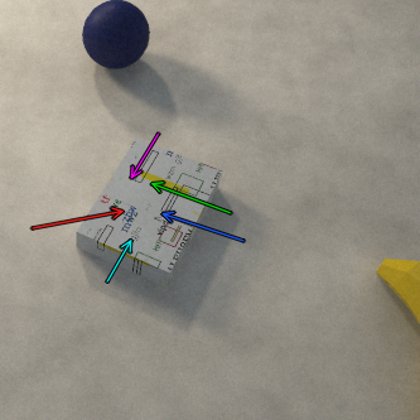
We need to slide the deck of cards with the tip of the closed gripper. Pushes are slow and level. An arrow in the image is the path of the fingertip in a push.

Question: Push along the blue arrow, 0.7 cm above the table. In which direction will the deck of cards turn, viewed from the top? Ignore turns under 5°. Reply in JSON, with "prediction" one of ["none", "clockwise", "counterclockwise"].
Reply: {"prediction": "none"}
